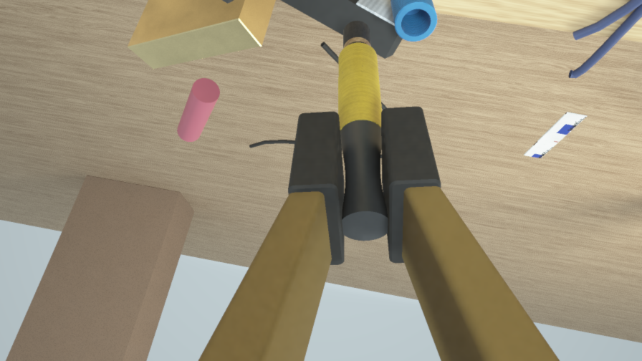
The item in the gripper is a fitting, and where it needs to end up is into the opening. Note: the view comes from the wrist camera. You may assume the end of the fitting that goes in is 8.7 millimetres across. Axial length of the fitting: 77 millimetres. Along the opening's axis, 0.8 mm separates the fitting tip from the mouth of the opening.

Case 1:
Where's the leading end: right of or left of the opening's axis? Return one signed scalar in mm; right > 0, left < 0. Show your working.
Leading end at (356, 32), opening at (415, 23)
Gap along the axis ≈ 0.8 mm
Pushed straight in, it lands at (356, 30)
Its miss has a component of 60.1 px left
Scale that way ≈ 3.11 px/mm
Offset = 60.1 / 3.11 = 19.3 mm
So: -19.3

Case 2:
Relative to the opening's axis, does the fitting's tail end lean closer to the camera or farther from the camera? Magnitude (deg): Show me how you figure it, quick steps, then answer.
Leading end at (356, 32)
50 mm back along its center line: (361, 139)
If it were straight, that would be at (361, 129)
The difference has a component of 9.6 px farther from the camera
At about 3.0 px/mm, that's 9.6 / 3.0 = 3.2 mm
Its tail end leans asin(3.2 / 50) = 4° that way, so its leading end points closer to the camera
So: Farther, 4°
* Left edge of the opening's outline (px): (401, 25)
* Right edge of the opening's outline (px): (430, 20)
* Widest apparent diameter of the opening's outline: 31 px
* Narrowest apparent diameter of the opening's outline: 26 px
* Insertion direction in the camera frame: [0.03, -0.72, 0.69]
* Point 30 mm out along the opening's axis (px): (428, 74)
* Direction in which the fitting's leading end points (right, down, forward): [0.03, -0.76, 0.65]
